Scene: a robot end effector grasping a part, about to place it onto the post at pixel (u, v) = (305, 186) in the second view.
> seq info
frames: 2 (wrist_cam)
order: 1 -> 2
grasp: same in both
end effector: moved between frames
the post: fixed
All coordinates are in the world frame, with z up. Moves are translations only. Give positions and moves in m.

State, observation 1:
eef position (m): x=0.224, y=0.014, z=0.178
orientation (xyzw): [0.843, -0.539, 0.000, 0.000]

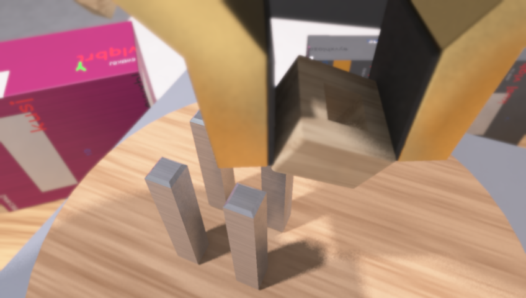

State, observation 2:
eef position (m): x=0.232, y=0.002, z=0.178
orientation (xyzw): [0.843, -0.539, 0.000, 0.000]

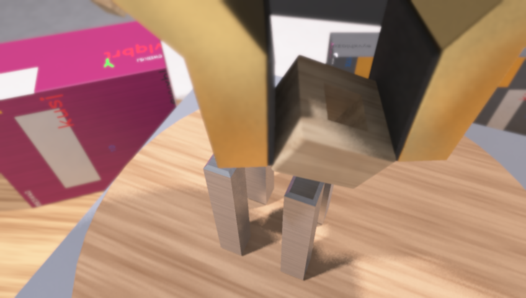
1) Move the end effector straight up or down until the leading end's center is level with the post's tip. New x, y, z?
x=0.232, y=0.002, z=0.163

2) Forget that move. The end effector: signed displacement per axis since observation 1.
x=0.008, y=-0.012, z=0.000

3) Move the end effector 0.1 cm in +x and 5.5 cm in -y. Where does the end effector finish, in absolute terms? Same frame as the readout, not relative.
x=0.233, y=-0.053, z=0.178
